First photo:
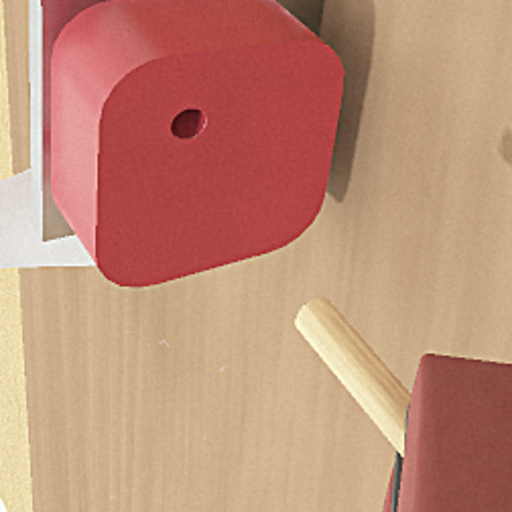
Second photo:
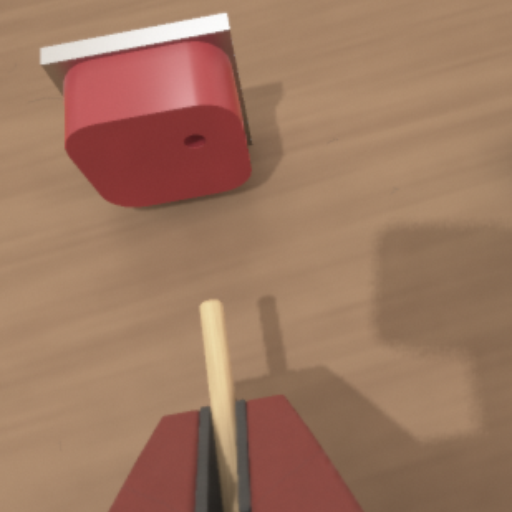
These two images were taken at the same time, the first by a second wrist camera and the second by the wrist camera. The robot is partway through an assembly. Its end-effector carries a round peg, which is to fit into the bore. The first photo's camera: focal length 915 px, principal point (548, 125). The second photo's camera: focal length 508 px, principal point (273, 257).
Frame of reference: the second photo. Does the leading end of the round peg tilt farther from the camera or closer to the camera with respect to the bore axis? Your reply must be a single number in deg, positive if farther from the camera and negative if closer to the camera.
0
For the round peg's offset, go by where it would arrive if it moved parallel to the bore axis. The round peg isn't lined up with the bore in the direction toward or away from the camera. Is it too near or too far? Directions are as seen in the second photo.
Too near
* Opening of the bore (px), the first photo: (189, 124)
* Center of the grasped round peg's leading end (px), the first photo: (310, 311)
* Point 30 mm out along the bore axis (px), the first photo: (298, 247)
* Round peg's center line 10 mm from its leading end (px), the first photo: (359, 369)
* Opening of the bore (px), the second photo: (194, 141)
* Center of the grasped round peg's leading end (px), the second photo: (210, 302)
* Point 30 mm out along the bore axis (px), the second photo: (211, 262)
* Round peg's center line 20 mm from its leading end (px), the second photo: (224, 409)
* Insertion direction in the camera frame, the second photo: [-0.17, -0.91, 0.37]
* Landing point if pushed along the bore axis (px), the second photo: (188, 131)
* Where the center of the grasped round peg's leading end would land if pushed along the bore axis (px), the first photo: (159, 132)
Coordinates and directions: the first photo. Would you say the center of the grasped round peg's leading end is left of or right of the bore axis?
Left
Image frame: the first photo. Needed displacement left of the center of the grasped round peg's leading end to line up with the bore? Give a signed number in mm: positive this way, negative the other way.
-3.6
